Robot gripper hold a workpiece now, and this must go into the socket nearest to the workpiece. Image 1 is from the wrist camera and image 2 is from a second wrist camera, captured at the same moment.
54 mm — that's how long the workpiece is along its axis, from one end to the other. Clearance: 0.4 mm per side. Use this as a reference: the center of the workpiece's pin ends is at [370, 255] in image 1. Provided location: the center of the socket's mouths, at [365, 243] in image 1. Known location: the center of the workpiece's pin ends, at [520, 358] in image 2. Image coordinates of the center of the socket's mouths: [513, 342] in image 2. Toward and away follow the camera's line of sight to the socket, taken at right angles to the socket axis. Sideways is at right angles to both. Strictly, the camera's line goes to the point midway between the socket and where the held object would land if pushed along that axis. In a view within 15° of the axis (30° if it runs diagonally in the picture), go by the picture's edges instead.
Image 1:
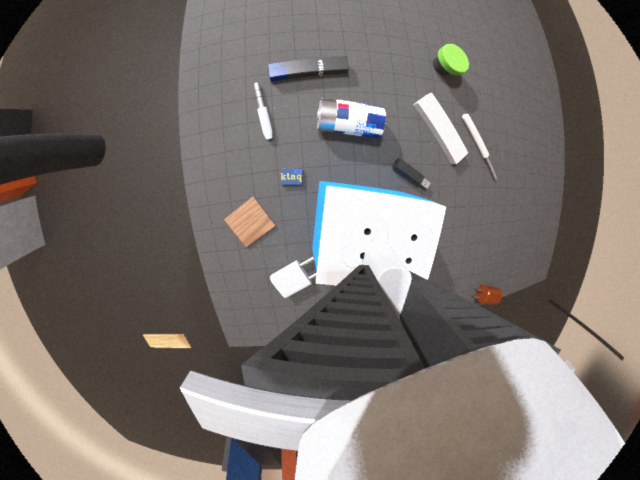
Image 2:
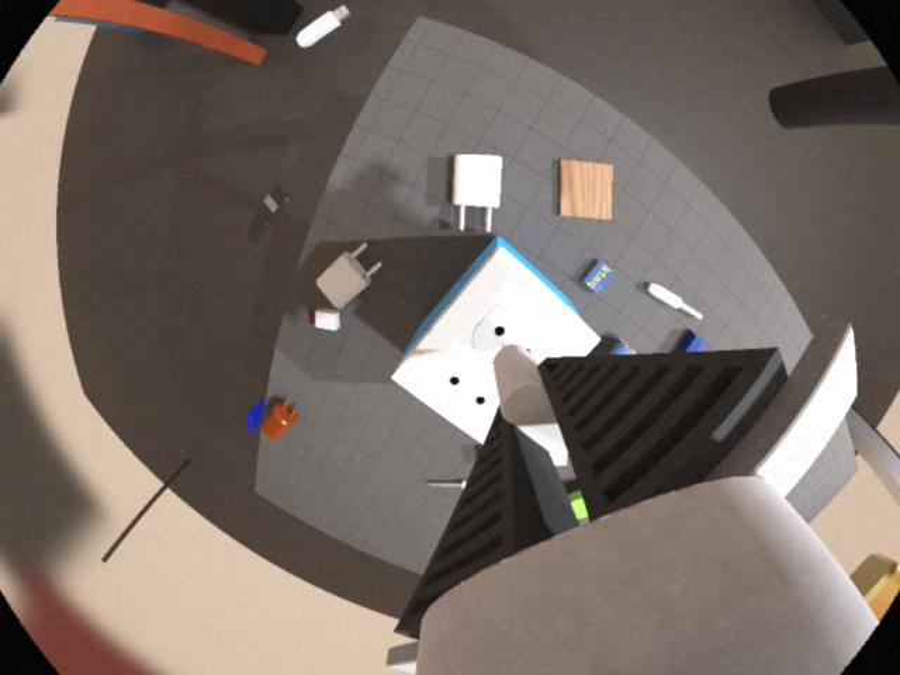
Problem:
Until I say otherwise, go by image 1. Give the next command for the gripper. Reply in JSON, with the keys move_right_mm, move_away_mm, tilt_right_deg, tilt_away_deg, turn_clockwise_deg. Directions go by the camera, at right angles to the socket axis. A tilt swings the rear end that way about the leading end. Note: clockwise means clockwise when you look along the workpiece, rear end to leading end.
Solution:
{"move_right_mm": 0.1, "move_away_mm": 0.2, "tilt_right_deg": 0, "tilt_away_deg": 0, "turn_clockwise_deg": 0}
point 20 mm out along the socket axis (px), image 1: [369, 253]
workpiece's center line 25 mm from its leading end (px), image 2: [530, 381]
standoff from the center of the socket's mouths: 24 mm
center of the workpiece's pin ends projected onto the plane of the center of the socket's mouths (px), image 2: [513, 342]
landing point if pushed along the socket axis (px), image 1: [365, 243]
